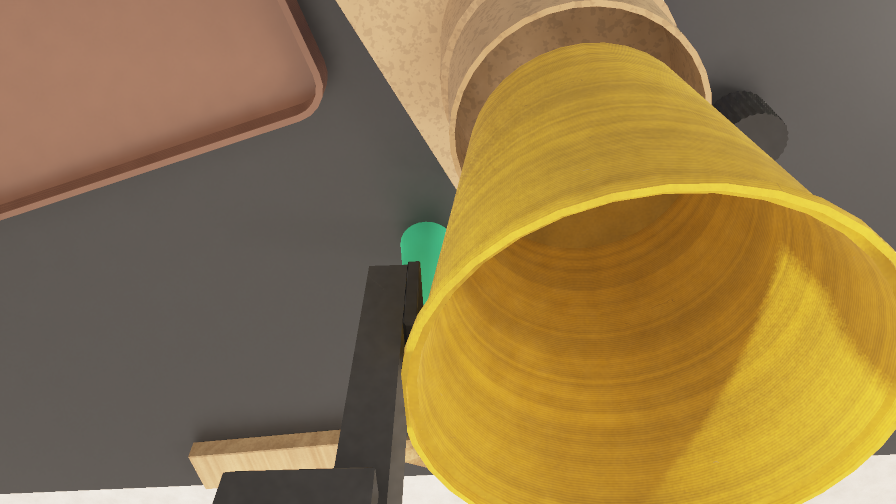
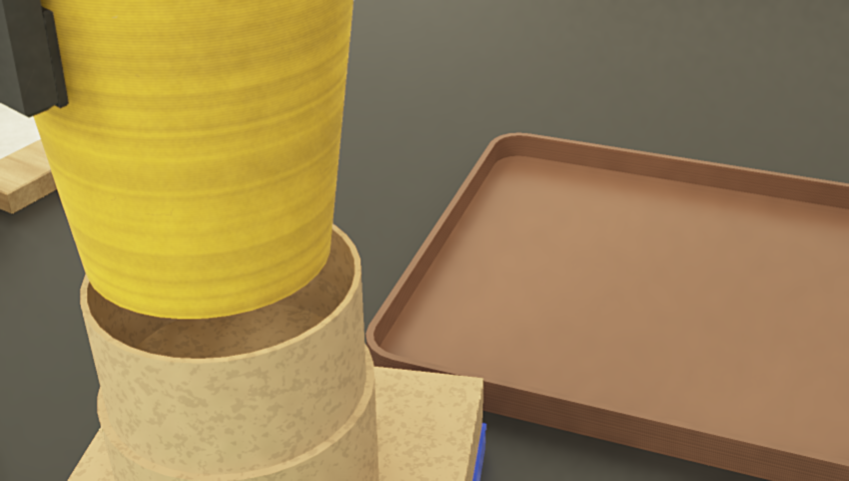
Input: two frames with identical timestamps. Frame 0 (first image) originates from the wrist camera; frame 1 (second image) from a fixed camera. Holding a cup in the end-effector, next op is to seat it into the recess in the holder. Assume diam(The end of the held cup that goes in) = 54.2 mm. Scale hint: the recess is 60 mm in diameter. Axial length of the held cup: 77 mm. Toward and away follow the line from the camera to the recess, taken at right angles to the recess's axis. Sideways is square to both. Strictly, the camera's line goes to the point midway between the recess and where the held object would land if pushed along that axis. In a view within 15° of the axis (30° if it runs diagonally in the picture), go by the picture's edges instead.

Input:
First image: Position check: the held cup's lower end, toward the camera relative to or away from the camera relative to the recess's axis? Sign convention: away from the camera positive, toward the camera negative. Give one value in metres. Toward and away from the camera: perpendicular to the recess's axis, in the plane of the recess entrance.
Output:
0.0029
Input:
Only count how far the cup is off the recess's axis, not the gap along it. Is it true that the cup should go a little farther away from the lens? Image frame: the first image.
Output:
No
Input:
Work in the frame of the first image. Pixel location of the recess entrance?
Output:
[579, 133]
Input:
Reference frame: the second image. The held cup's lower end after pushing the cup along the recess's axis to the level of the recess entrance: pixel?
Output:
[213, 269]
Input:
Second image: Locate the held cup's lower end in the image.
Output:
[210, 248]
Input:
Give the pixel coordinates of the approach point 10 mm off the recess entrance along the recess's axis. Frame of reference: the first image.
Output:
[586, 152]
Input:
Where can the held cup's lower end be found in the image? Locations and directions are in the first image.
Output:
[583, 155]
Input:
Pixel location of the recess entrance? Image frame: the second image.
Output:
[223, 273]
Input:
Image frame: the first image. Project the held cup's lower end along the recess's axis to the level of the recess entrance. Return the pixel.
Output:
[579, 144]
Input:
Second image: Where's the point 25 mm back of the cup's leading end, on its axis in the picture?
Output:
[198, 148]
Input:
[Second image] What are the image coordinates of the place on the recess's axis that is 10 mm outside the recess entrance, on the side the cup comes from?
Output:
[218, 236]
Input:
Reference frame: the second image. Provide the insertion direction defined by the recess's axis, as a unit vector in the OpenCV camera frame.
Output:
[0.01, 0.84, 0.55]
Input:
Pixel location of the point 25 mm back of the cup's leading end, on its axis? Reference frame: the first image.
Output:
[599, 212]
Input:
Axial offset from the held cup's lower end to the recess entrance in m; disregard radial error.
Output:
0.0059 m
